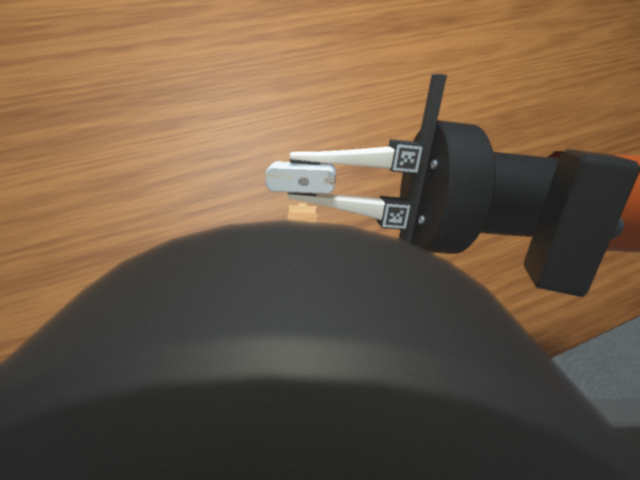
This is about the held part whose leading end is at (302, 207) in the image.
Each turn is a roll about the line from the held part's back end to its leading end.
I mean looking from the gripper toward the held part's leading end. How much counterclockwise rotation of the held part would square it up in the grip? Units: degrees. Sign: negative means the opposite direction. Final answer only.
2
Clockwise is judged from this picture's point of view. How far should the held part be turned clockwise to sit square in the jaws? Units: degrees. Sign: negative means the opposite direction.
-2
